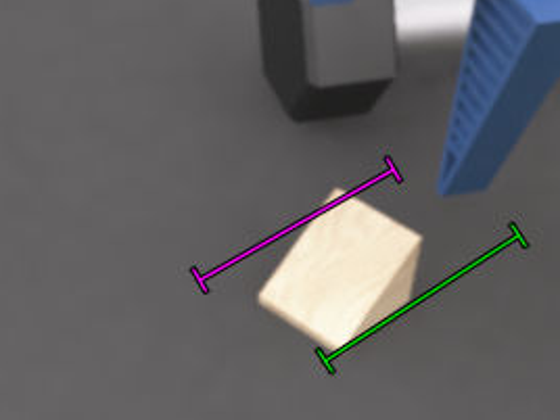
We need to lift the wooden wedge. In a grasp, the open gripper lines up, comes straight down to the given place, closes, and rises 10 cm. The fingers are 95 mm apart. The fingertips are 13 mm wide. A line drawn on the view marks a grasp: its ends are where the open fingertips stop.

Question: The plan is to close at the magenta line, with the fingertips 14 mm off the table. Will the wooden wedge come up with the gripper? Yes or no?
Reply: No
